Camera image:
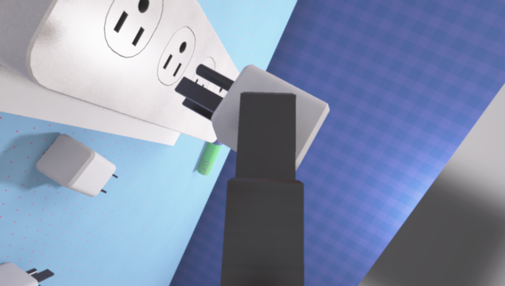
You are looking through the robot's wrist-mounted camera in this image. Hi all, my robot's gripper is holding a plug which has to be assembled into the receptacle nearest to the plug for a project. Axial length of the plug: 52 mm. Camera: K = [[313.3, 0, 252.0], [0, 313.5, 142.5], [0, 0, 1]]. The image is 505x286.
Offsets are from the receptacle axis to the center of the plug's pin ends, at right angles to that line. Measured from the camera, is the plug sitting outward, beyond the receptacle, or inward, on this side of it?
Outward

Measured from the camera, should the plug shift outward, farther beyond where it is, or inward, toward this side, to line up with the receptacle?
Inward

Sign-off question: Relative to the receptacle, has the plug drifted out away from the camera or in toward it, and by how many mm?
Out away from the camera, 3 mm

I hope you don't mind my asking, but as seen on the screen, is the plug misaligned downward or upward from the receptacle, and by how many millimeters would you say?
Downward, 12 mm

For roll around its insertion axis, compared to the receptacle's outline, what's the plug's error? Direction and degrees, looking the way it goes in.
Clockwise 13°
